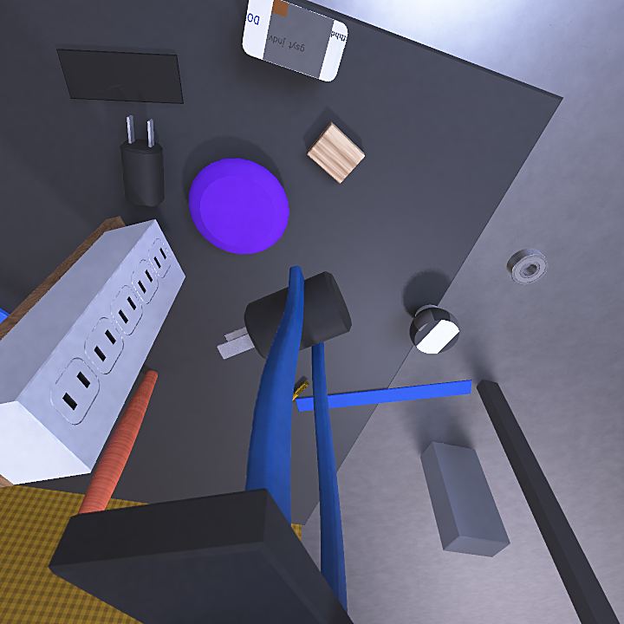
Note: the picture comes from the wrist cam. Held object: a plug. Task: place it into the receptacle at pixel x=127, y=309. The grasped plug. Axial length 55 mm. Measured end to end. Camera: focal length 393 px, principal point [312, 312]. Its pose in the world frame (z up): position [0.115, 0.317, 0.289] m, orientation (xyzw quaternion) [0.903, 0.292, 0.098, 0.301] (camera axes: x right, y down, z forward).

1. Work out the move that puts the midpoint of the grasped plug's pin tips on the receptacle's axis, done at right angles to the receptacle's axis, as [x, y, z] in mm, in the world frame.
[1.2, -1.0, -51.8]
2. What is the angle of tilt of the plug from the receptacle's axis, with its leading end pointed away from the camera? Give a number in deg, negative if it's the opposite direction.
1
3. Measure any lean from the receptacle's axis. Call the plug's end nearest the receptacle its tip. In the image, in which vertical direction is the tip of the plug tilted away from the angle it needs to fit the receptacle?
Down
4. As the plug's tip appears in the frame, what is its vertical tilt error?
Tip tilted down
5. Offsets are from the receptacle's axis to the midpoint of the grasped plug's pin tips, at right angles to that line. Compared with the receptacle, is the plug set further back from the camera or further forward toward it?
Further forward
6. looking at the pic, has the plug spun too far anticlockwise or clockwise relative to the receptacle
clockwise
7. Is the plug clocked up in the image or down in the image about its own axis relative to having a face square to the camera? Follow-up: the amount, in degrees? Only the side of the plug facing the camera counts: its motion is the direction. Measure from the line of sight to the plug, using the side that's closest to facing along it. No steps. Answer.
15 degrees down
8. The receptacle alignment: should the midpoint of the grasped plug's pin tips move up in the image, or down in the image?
up
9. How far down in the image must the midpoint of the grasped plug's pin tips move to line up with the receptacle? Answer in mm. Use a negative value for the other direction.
-27.5
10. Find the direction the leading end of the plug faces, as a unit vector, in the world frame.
[-0.51, -0.86, 0.08]
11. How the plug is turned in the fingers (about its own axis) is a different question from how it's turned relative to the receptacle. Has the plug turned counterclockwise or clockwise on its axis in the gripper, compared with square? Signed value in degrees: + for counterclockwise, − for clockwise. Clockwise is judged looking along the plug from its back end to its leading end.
-21
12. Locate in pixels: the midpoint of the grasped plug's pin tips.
[224, 346]
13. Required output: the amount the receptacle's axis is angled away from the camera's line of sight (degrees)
57
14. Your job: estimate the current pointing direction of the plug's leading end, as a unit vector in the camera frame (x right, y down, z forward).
[-0.91, 0.37, 0.17]
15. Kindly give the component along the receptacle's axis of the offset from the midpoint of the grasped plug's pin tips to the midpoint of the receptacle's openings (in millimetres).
69.2
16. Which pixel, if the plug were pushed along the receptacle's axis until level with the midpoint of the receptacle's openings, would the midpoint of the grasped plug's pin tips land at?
[83, 374]
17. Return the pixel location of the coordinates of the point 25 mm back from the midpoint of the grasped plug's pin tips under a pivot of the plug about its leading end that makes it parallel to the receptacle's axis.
[279, 335]
